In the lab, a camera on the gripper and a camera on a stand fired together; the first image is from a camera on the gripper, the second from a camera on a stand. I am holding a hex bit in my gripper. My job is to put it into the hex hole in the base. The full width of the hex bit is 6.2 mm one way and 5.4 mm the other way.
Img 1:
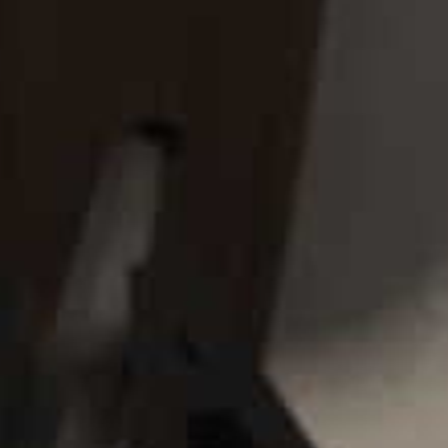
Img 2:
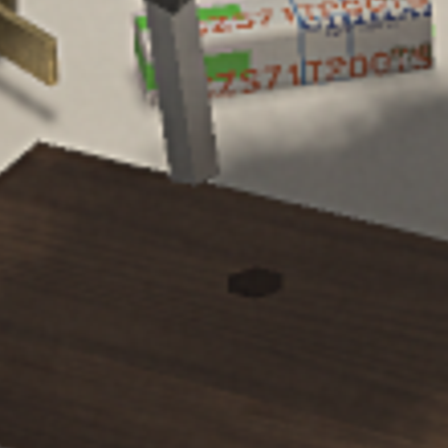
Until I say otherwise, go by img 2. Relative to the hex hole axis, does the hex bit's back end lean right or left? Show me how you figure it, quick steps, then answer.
Tip at (194, 171)
10 mm back along its center line: (183, 95)
If it were straight, that would be at (189, 90)
The difference has a component of 5.9 px left
At about 9.42 px/mm, that's 5.9 / 9.42 = 0.6 mm
Its back end leans asin(0.6 / 10) = 3° that way, so its tip points right
Final answer: left
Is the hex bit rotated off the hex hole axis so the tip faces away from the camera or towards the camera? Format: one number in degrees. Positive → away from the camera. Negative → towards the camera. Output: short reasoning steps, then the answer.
If it were straight, the hex bit would be seen about 60° from end-on
It's seen about 55° from end-on
Its back end leans 60 - 55 = 5° towards the camera, so its tip points away from the camera
Final answer: 5
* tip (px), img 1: (135, 160)
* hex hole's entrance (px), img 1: (156, 142)
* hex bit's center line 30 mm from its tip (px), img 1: (92, 342)
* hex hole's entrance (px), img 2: (255, 283)
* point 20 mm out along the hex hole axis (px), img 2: (246, 123)
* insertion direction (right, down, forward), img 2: [0.01, 0.89, 0.46]
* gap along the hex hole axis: 14.4 mm
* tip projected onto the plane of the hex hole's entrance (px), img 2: (202, 285)
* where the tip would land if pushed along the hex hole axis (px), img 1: (134, 102)
